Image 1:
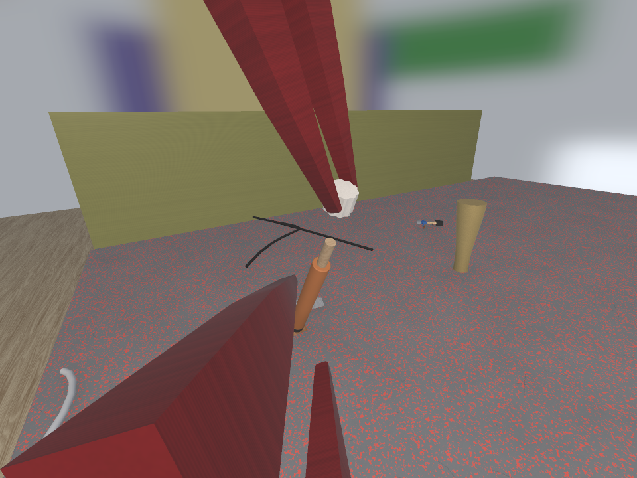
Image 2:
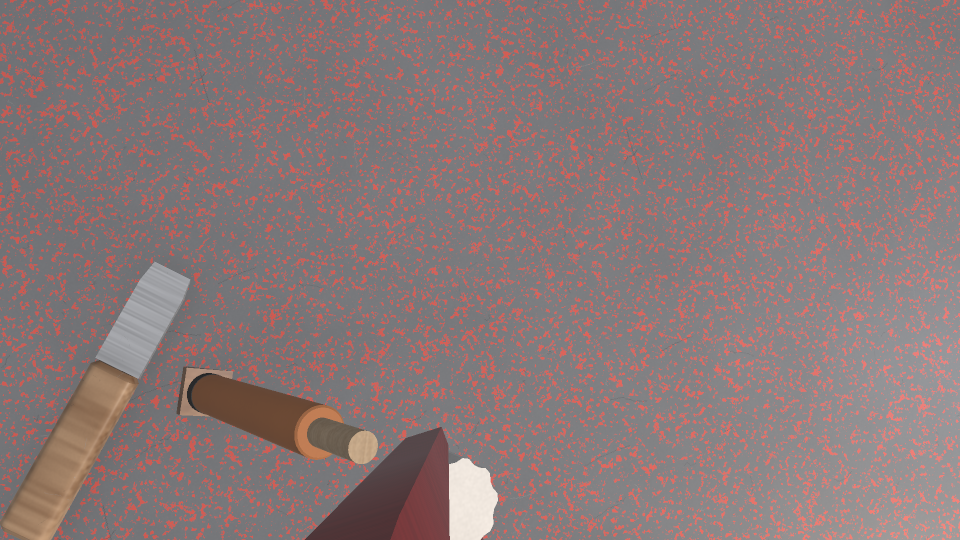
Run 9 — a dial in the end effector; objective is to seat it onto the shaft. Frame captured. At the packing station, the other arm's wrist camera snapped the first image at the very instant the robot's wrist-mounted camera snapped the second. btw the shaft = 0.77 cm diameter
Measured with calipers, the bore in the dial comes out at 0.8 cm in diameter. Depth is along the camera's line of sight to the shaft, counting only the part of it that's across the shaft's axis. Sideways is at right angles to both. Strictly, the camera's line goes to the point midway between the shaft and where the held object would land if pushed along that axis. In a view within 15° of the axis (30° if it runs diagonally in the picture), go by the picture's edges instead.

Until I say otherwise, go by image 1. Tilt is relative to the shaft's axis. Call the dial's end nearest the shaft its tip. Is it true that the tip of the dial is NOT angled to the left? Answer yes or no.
yes

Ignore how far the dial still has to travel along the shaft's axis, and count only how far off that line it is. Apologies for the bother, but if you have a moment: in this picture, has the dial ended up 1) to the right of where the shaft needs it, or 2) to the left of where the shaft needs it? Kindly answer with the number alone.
2

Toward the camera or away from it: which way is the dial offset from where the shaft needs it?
Toward

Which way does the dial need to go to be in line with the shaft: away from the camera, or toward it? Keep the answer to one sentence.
It needs to go away from the camera.
